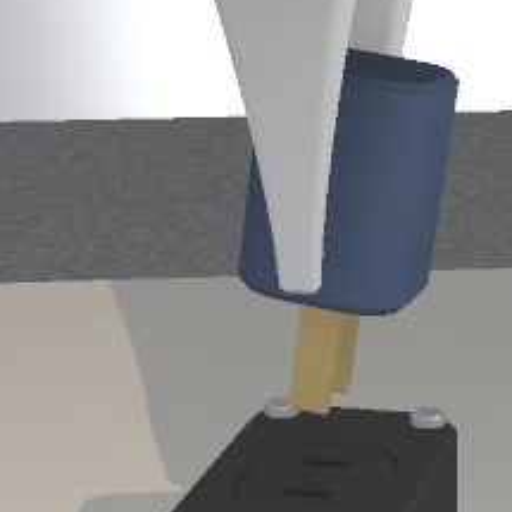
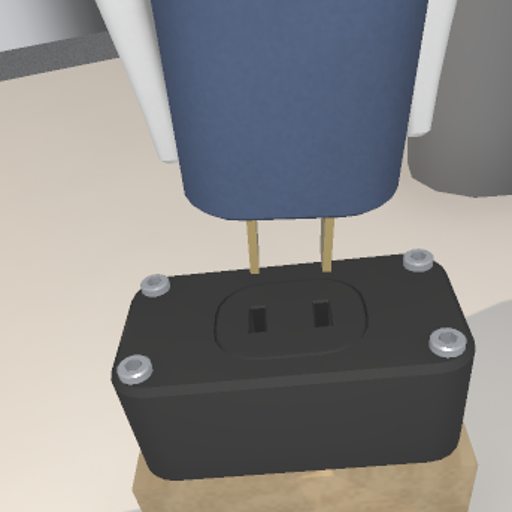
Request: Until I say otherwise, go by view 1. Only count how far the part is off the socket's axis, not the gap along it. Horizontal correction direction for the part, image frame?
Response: left
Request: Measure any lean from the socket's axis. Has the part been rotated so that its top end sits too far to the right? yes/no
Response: yes
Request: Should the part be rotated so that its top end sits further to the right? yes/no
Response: no
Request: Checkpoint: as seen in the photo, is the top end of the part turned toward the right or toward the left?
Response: right
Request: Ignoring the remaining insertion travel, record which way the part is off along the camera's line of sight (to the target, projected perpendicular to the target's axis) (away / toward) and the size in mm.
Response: Away, 1.0 mm
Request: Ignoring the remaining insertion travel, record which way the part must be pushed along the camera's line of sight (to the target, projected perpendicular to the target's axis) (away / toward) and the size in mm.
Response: Toward, 1.0 mm
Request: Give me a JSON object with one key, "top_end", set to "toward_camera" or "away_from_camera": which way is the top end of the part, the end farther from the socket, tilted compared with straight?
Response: {"top_end": "away_from_camera"}
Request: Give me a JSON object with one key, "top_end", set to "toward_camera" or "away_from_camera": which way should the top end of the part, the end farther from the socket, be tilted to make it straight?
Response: {"top_end": "toward_camera"}
